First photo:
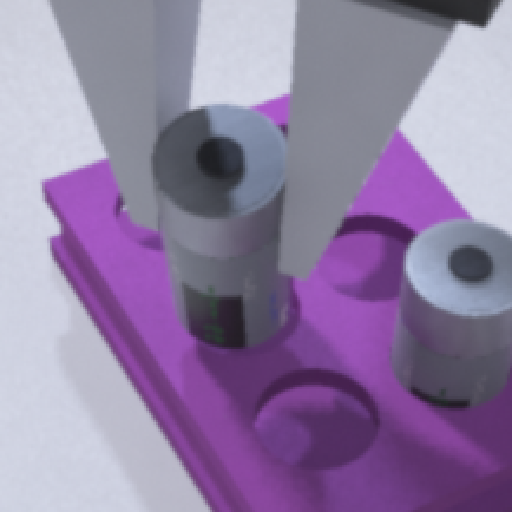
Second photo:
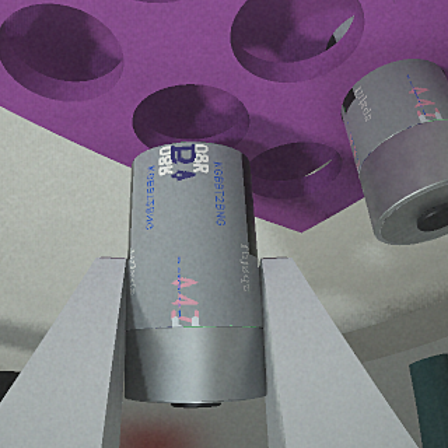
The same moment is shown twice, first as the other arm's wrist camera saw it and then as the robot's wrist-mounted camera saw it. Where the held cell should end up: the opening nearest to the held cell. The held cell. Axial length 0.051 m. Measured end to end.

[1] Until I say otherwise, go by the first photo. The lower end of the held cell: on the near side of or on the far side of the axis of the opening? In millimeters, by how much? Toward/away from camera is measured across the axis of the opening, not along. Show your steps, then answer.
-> The first photo: tip at [233, 297], opening at [241, 308]
The second photo: tip at [190, 167], opening at [190, 125]
Let g be the gap along the axis, d the offset away from the first photo's camera, and s the offset to the right in the first photo
s ≈ -1.8 mm
In the first photo it looks 2.5 mm out along the axis: 0.64 g + 0.77 d = 2.5
In the second photo it looks 9.4 mm out along the axis: 0.77 g - 0.59 d - 0.24 s = 9.4
Solving: g = 8.6 mm, d = -3.9 mm
So: 3.9 mm to the near side
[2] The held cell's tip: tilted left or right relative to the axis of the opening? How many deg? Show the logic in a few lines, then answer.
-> Tip at [233, 297]
50 mm back along its center line: [220, 159]
If it were straight, that would be at [237, 124]
The difference has a component of 15.6 px left
At about 5.36 px/mm, that's 15.6 / 5.36 = 2.9 mm
Its tail end leans asin(2.9 / 50) = 3° that way, so its tip points right
So: 3 degrees right
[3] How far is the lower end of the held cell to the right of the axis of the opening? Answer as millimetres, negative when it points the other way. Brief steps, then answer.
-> Tip at [233, 297], opening at [241, 308]
Gap along the axis ≈ 8.6 mm
Pushed straight in, it lands at [232, 322]
Its miss has a component of 8.1 px left
Scale that way ≈ 4.55 px/mm
Offset = 8.1 / 4.55 = 1.8 mm
So: -1.8
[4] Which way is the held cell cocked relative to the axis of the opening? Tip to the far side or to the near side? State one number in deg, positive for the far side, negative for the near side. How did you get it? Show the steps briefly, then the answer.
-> If it were straight, the held cell would be seen about 40° from end-on
It's seen about 31° from end-on
Its tail end leans 40 - 31 = 9° to the near side, so its tip points to the far side
So: 9
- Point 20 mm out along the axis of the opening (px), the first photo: [242, 247]
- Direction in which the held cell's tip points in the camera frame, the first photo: [0.01, 0.42, 0.91]
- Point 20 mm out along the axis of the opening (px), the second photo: [191, 201]
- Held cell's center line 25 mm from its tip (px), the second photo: [193, 278]
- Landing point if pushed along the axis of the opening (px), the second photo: [190, 137]
